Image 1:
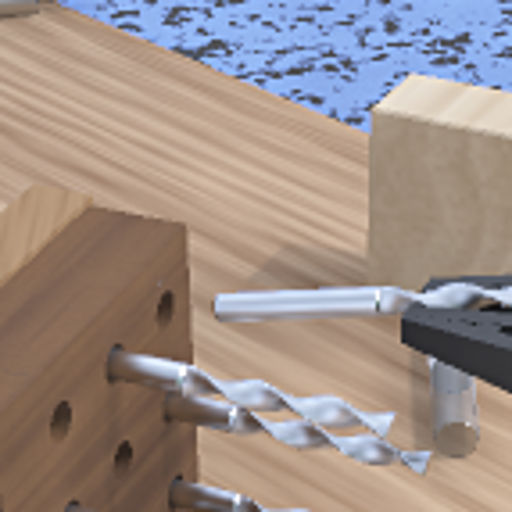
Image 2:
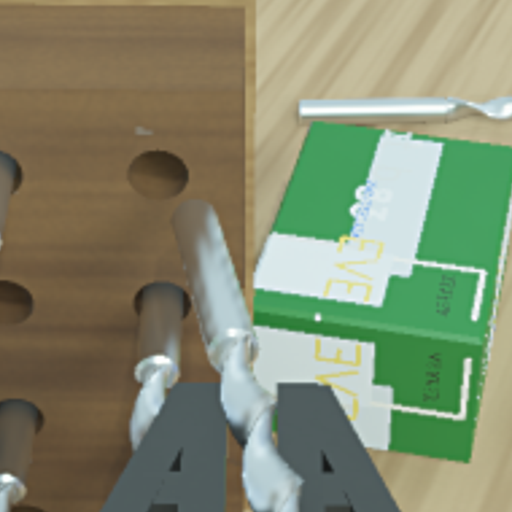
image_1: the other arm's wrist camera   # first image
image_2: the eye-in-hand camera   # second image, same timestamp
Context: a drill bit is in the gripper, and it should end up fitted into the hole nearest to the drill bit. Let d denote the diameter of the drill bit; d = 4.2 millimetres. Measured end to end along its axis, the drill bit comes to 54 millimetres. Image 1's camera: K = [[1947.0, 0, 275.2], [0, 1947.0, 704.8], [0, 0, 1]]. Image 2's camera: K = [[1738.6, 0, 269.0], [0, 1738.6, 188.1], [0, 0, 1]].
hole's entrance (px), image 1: [165, 310]
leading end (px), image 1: [217, 308]
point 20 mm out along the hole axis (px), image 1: [293, 337]
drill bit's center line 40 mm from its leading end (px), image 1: [492, 297]
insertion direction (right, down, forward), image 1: [-0.92, -0.25, 0.31]
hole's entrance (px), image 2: [158, 175]
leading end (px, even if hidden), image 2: [193, 217]
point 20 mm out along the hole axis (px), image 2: [146, 308]
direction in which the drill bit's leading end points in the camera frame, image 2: [-0.17, -0.43, 0.88]
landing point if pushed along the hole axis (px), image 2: [195, 176]
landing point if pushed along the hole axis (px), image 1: [176, 299]

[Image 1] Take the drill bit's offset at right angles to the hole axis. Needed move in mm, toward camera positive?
3 mm

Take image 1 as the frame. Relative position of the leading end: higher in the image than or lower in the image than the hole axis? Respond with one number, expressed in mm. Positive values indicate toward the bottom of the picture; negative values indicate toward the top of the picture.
-2

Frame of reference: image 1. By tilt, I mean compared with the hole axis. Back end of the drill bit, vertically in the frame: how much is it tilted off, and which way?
13°, up

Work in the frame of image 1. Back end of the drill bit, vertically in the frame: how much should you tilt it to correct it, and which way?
13°, down

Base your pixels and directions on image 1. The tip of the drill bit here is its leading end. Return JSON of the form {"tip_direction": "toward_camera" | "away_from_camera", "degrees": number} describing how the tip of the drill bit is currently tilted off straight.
{"tip_direction": "toward_camera", "degrees": 3}
